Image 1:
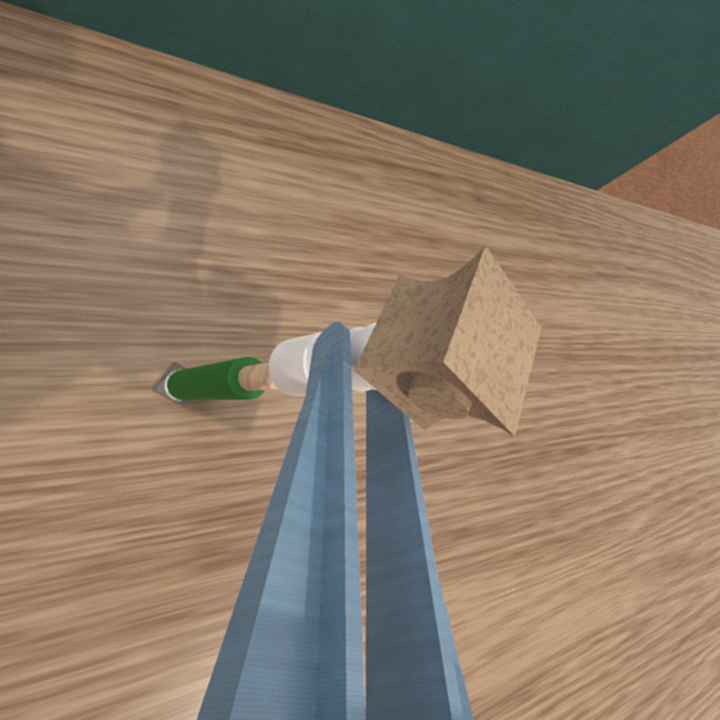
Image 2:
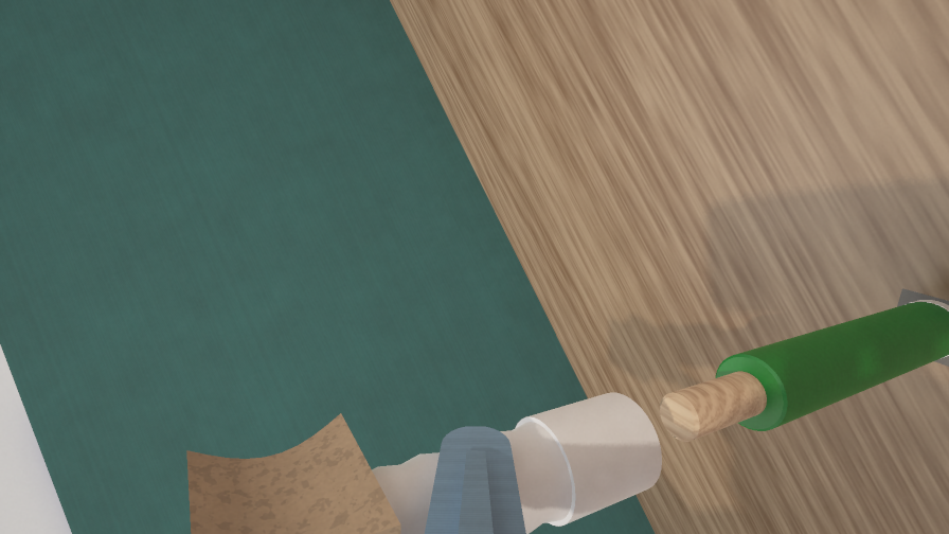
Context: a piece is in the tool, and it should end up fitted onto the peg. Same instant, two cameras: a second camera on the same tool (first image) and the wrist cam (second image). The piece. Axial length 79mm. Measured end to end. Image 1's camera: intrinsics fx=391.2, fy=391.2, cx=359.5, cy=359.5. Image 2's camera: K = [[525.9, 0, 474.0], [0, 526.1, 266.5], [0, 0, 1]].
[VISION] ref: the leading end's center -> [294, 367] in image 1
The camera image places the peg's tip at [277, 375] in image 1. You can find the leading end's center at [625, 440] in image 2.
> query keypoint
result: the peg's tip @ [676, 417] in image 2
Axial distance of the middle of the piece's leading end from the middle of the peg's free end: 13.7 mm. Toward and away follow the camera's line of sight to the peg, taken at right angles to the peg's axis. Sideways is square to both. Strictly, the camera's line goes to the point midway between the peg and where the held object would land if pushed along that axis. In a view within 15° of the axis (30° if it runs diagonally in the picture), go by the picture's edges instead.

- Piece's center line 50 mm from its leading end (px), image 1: [397, 354]
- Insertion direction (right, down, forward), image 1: [-0.65, 0.08, 0.75]
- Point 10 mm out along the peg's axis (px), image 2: [643, 429]
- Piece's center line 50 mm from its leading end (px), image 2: [398, 521]
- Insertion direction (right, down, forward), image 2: [0.87, -0.11, 0.47]
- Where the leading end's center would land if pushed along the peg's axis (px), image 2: [671, 423]
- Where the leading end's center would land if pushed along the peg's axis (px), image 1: [275, 369]

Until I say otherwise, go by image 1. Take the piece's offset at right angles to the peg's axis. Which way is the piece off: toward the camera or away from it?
Toward the camera, 1 mm.

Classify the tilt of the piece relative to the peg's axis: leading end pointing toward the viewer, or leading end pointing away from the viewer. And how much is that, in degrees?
0.0°

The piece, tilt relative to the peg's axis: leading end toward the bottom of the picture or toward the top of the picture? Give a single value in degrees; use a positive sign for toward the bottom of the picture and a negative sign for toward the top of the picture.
0.0
